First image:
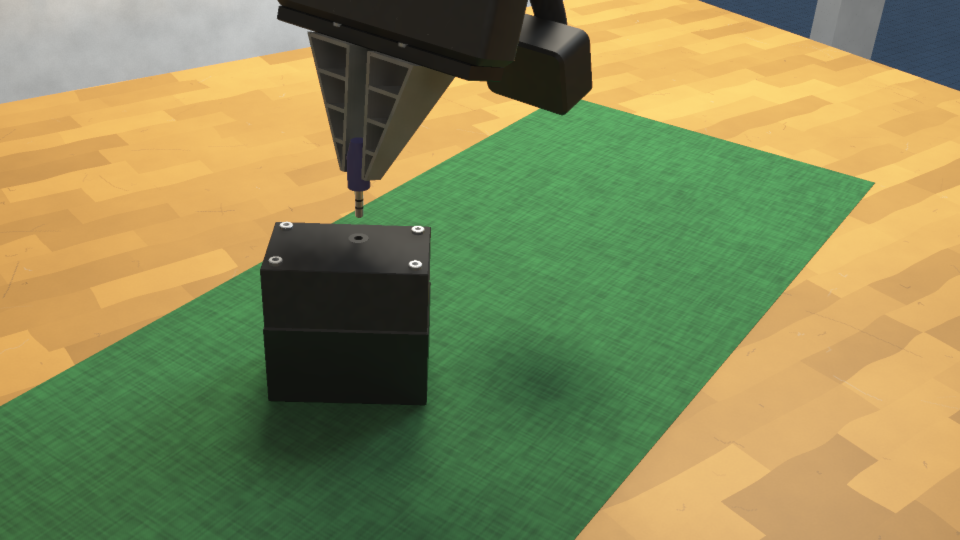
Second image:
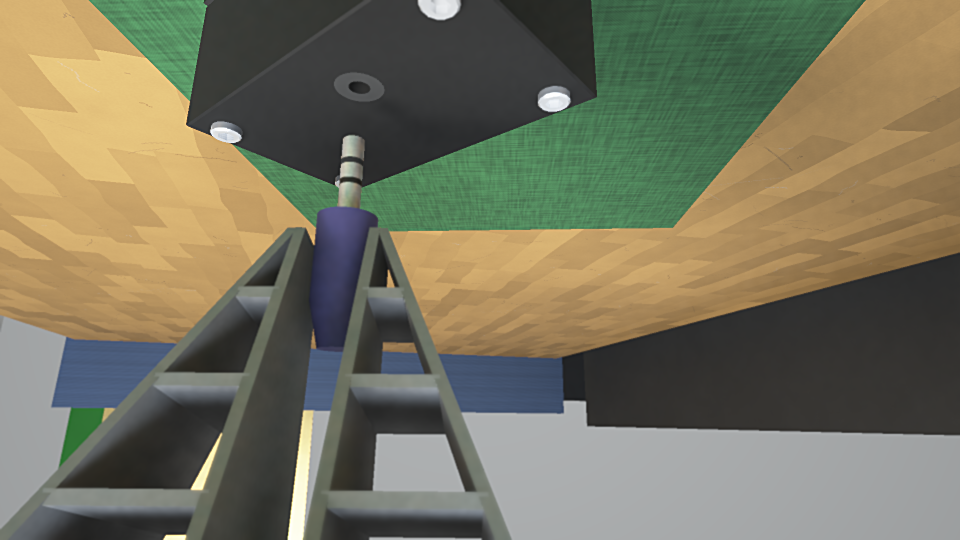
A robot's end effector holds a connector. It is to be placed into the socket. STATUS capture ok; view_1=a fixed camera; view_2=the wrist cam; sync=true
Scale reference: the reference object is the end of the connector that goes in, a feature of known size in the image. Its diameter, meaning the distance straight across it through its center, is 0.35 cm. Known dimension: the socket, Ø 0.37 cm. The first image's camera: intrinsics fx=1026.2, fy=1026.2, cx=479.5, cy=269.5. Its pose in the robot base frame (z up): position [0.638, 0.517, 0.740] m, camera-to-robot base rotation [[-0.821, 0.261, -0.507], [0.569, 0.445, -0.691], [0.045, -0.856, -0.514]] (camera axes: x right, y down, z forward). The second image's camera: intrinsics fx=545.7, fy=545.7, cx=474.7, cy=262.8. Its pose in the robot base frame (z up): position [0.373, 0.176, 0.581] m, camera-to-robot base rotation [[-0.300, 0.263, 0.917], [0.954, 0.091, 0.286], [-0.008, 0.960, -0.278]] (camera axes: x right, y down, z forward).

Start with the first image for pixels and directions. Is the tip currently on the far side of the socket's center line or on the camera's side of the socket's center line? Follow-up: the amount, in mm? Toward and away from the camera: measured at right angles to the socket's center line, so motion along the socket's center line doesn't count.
far side, 0.6 mm
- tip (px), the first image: [359, 216]
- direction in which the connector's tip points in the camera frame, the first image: [-0.05, 0.86, 0.51]
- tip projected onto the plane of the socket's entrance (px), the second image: [358, 84]
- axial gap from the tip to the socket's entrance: 10.0 mm
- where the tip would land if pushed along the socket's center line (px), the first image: [359, 237]
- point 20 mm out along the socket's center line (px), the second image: [351, 195]
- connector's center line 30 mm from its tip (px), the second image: [340, 318]
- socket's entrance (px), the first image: [358, 238]
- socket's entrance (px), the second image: [359, 87]
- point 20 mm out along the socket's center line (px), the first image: [357, 196]
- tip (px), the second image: [354, 137]
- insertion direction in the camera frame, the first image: [-0.05, 0.86, 0.51]
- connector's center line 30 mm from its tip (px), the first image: [358, 151]
